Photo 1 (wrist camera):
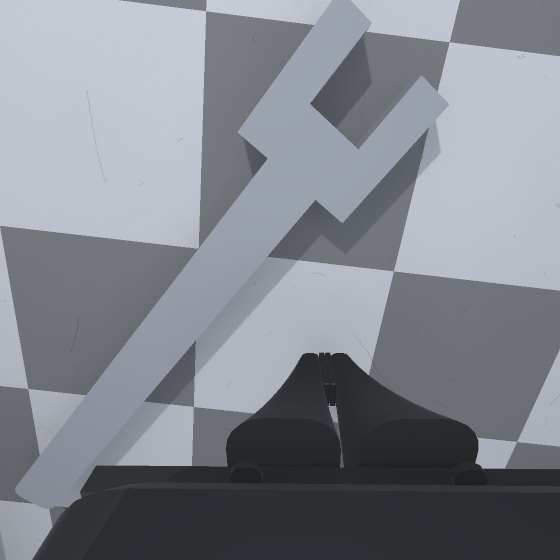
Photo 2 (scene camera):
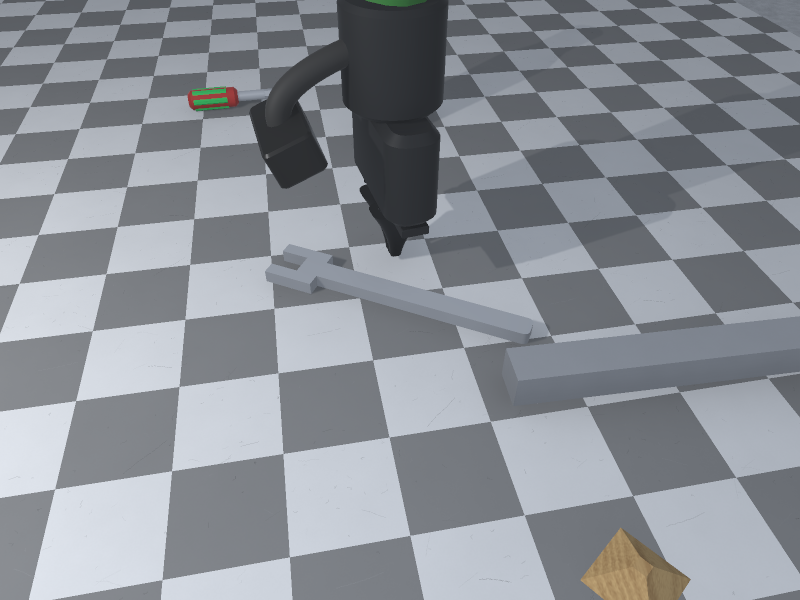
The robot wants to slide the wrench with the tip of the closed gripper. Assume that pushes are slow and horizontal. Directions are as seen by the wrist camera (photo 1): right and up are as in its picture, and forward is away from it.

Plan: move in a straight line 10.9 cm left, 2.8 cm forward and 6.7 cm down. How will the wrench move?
It slides along with almost no turn.
